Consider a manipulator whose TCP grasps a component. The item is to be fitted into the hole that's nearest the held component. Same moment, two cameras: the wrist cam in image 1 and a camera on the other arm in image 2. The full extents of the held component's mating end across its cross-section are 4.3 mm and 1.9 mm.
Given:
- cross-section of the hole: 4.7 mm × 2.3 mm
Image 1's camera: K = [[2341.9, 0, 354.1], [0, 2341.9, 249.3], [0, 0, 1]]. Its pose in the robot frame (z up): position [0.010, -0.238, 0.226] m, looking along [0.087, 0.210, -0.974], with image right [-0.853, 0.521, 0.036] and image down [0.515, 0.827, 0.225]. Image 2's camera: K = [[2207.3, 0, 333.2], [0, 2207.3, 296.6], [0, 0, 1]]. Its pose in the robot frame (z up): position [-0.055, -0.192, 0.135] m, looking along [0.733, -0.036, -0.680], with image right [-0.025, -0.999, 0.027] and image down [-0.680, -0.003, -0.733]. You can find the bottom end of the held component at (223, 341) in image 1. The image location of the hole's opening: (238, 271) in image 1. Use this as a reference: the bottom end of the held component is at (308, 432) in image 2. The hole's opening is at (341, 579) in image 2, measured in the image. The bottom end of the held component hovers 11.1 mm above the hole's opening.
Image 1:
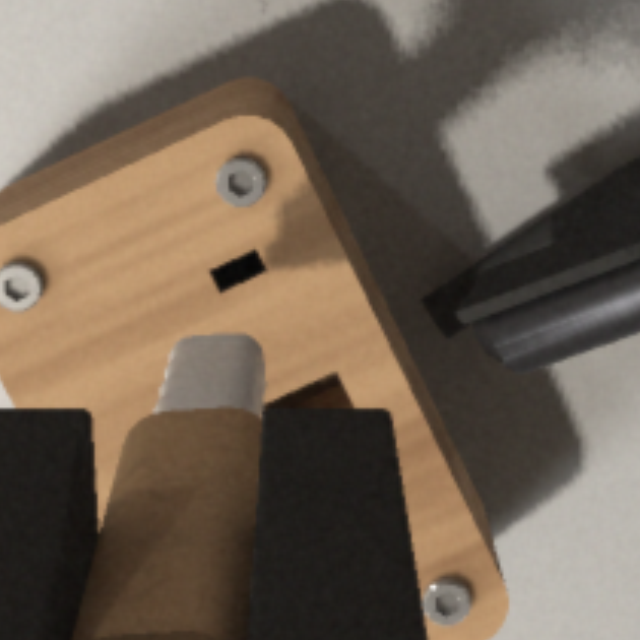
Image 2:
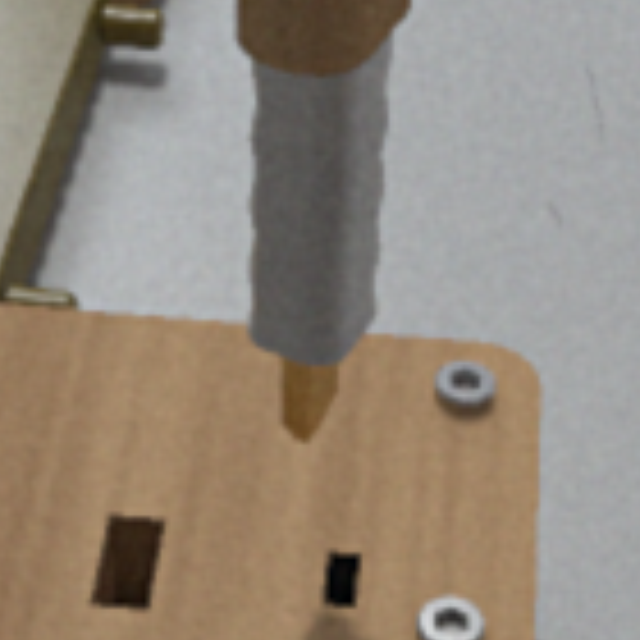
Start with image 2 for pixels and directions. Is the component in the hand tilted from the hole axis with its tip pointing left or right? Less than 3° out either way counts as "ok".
ok
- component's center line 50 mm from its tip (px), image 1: (181, 553)
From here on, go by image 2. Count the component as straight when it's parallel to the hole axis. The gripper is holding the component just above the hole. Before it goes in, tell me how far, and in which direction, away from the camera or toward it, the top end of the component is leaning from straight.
2.1 degrees, away from the camera
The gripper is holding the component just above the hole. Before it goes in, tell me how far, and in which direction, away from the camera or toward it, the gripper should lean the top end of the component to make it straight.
2.1 degrees, toward the camera
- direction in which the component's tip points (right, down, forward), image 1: [0.00, -0.24, 0.97]
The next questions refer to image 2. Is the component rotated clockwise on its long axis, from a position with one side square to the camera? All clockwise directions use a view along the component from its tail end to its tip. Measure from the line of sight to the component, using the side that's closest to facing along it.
yes
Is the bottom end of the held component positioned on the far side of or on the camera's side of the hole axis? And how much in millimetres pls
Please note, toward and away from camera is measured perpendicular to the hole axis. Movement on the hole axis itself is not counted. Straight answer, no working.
far side, 3 mm
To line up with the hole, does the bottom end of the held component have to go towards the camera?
yes
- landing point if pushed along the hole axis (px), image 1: (226, 308)
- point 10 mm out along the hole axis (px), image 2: (346, 476)
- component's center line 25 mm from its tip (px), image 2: (320, 112)
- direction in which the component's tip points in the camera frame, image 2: [-0.04, 0.76, 0.65]
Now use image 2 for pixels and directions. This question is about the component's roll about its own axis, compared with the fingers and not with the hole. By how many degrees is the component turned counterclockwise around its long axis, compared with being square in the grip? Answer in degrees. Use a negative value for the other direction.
3.8
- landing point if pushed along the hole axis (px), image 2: (305, 547)
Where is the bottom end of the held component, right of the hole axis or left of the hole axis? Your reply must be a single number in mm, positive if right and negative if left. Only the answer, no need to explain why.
-3
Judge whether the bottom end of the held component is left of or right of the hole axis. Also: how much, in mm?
left, 3 mm
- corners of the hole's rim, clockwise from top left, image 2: (327, 551), (361, 554), (356, 608), (321, 605)
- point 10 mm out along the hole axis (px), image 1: (236, 298)
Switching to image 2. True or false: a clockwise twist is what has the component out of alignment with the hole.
True
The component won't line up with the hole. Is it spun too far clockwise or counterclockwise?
It's spun 21.2° too far clockwise.
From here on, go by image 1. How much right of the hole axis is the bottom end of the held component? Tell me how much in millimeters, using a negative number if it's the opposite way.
-1
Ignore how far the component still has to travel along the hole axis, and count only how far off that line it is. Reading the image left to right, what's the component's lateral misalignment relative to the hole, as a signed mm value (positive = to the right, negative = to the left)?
-1 mm
